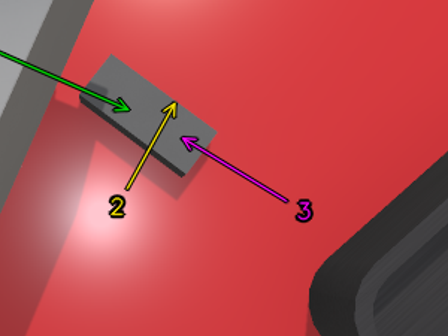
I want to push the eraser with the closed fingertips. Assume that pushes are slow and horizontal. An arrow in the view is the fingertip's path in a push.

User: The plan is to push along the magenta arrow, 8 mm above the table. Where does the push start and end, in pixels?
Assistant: From (286, 201) to (183, 138)

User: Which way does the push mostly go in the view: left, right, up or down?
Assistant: left

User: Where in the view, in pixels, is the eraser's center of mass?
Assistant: (146, 116)

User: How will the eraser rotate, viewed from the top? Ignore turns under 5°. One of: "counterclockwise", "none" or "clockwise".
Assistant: none
